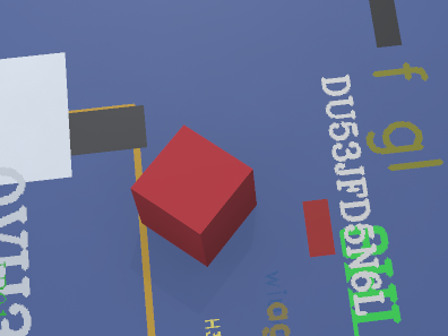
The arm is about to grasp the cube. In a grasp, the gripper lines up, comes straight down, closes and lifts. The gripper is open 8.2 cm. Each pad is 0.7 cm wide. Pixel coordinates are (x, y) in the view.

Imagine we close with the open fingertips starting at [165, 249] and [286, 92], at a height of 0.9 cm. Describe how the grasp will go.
It's held firmly, and lifts cleanly.
